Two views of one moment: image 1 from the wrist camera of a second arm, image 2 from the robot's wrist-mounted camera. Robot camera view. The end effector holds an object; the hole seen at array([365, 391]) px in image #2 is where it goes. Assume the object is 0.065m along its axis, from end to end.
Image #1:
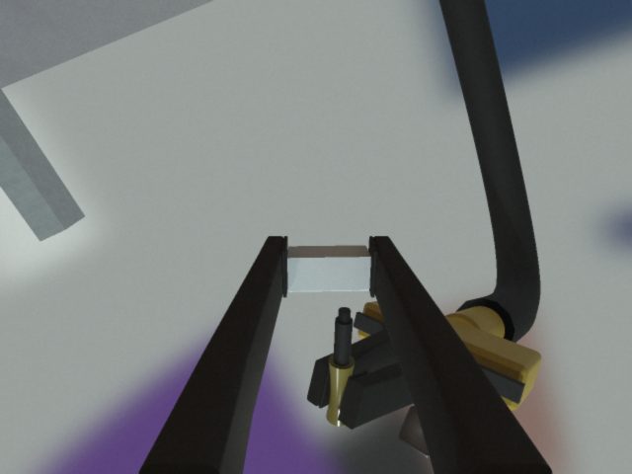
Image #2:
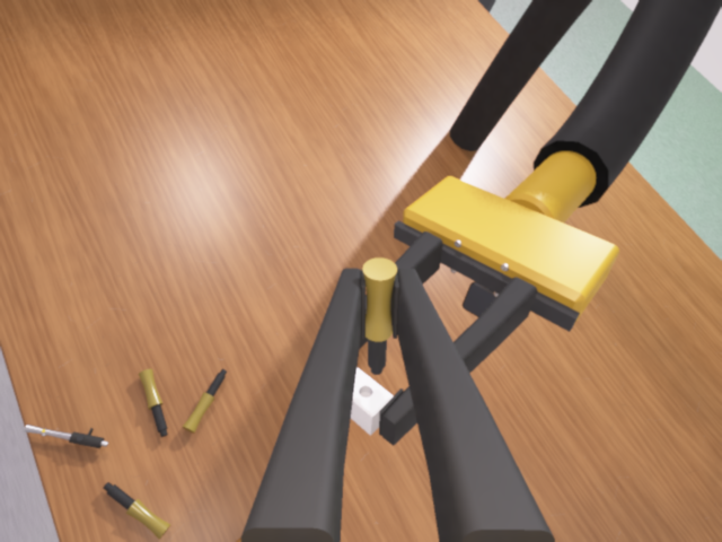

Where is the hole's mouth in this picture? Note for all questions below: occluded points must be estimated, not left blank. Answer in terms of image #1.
(344, 284)
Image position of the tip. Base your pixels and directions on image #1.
(344, 309)
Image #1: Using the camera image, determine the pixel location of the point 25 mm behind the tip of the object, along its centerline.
(342, 353)
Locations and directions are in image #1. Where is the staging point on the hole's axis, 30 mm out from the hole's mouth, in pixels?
(342, 337)
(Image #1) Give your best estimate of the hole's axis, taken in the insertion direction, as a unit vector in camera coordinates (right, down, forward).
[0.00, -0.95, -0.32]
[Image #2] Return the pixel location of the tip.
(376, 370)
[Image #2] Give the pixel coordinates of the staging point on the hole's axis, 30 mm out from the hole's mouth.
(368, 352)
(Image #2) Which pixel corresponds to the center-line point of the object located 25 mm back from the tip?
(377, 336)
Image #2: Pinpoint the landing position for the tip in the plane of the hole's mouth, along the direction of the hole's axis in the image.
(375, 382)
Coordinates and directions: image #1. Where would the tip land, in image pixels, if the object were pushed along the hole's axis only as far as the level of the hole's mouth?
(345, 291)
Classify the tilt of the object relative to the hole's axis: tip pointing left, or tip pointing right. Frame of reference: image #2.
Right
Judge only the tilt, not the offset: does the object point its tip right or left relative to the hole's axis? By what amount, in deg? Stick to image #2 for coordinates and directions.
2° right
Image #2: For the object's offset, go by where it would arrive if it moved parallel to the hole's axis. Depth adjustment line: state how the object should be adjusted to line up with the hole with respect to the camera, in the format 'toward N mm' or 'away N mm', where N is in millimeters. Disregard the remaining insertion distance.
toward 5.9 mm
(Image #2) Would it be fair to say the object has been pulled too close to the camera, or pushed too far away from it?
pushed
